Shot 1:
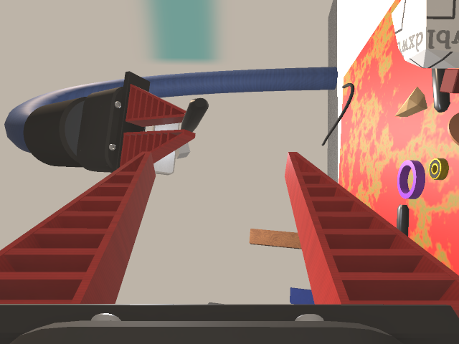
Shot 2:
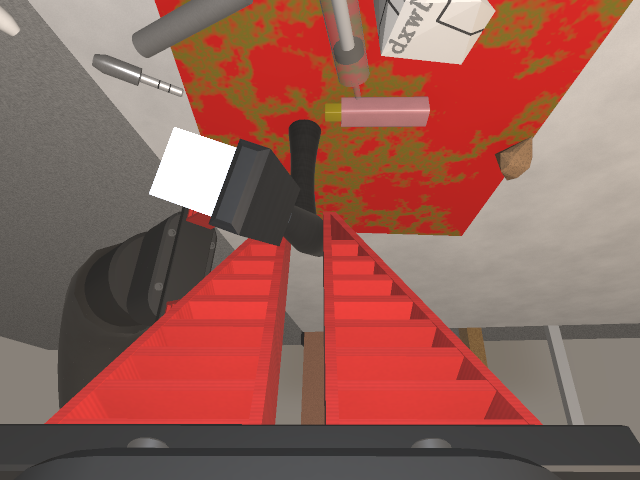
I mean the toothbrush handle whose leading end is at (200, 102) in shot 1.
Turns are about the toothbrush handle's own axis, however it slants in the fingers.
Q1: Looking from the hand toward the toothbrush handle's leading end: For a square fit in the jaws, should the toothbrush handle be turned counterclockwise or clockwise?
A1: counterclockwise
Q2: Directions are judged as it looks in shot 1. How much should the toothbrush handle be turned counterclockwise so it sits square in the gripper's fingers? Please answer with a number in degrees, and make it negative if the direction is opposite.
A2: -20
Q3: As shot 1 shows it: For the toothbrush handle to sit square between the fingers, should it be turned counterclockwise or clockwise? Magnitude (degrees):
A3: 20° clockwise
